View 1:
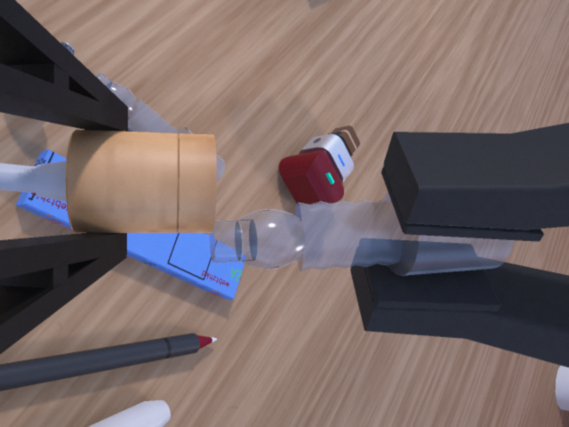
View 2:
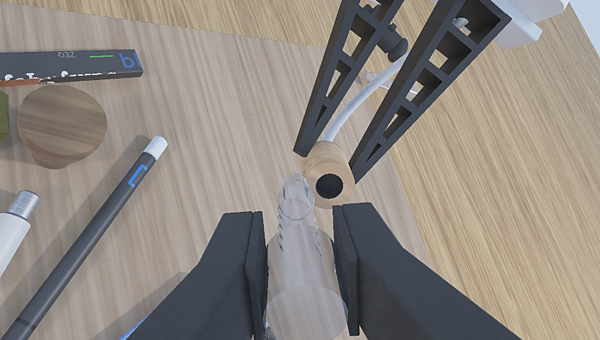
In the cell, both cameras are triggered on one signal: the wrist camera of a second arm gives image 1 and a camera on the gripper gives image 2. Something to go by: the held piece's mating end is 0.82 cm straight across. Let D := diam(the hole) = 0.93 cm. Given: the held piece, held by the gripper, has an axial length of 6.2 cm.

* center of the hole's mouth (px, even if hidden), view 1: (212, 184)
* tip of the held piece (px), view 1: (212, 242)
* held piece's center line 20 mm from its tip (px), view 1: (309, 236)
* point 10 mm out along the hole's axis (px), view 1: (265, 185)
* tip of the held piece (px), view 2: (294, 182)
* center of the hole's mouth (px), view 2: (329, 186)
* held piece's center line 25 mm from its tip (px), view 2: (297, 223)
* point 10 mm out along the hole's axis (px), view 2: (332, 199)
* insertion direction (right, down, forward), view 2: [-0.04, -0.39, 0.92]
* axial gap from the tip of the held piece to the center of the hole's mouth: 0.04 cm
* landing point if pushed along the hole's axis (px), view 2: (294, 181)
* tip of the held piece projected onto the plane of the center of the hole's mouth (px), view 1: (209, 242)

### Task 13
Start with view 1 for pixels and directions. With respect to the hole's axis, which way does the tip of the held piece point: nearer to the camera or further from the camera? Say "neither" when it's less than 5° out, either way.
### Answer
neither

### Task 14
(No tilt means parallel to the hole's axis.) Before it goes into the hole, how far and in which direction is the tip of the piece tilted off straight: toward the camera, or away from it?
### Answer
3.2° toward the camera

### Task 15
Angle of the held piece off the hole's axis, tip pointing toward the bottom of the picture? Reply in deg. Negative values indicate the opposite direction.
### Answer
2.9

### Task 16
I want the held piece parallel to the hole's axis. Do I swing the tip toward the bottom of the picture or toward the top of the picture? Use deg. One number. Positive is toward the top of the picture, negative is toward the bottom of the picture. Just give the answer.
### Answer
2.9

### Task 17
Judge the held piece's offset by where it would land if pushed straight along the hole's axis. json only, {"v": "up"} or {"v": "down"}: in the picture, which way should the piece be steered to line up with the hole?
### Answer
{"v": "up"}

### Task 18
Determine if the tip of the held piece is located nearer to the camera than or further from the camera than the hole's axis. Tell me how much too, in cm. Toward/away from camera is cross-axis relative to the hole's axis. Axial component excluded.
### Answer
0.57 cm further

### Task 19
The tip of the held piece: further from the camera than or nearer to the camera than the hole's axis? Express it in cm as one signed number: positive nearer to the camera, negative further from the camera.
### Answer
-0.57

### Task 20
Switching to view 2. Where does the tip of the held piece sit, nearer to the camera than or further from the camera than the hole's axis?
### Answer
nearer

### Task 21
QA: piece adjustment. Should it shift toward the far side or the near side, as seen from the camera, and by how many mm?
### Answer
Far side, 3.9 mm
